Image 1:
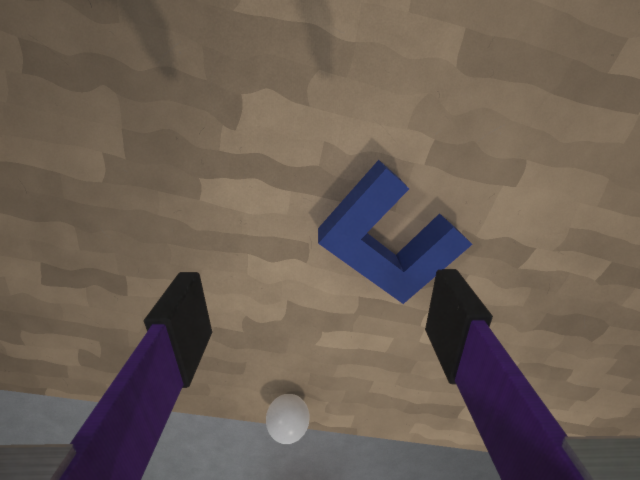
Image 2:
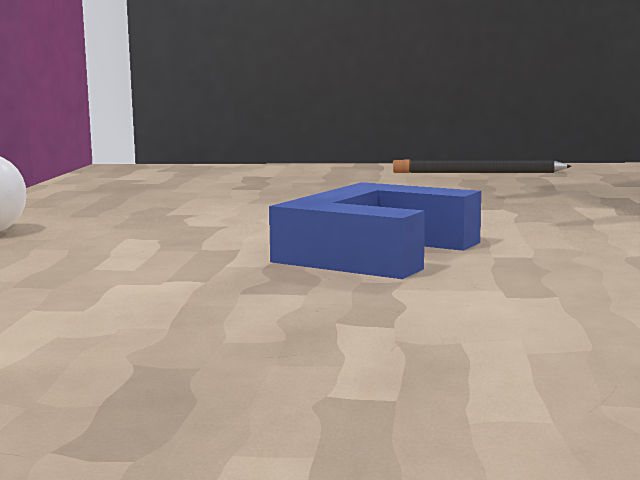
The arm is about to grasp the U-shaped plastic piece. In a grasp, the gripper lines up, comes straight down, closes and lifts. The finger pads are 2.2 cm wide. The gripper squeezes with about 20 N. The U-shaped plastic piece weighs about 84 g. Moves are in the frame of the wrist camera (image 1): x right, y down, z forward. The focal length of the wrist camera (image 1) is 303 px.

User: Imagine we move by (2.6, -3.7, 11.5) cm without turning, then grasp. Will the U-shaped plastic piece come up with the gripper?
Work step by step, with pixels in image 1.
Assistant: Open fingertips: (304, 216) and (407, 215)
Their height above the table: 1.2 cm
Way in: clear.
The fingers overlap it by 1.4 cm from their tips.
Width at the pads: 3.3 cm
Once gripped, the pads press on it head-on.
Weight: about 84 g
Center of mass: (386, 241), 3.2 cm horizontally from the middle of where it's gripped
The pads can hold that.
Answer: Yes
